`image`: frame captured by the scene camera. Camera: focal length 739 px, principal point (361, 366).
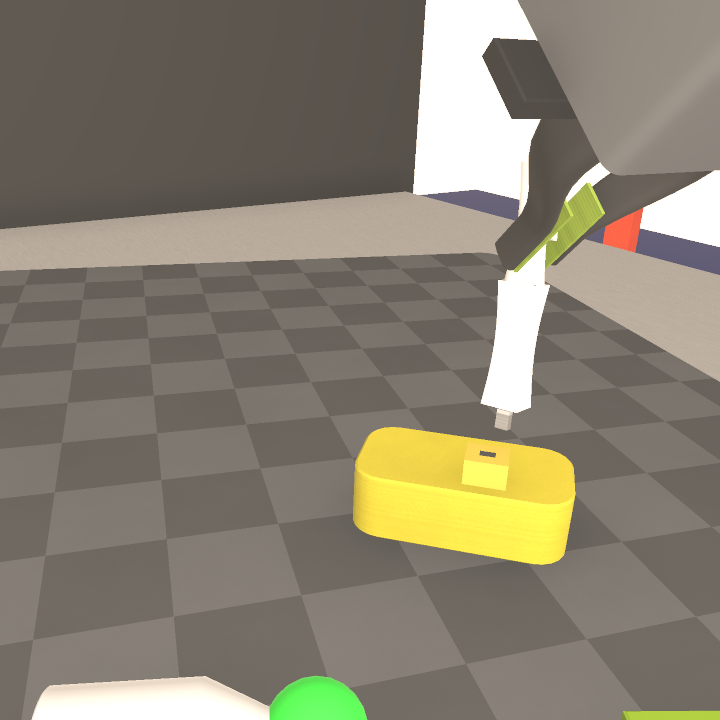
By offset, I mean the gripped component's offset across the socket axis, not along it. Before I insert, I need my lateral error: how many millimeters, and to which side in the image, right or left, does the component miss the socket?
4 mm, right
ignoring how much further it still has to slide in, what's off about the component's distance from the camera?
it's too far
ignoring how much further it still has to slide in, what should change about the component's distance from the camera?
make it closer
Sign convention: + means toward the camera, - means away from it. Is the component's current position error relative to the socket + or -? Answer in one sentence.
The error is -.
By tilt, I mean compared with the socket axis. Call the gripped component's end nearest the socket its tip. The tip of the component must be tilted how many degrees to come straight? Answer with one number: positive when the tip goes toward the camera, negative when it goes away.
-11°
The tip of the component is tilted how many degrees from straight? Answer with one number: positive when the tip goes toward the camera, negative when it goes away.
+11°
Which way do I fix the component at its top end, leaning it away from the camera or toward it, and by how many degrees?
Toward the camera, 11°
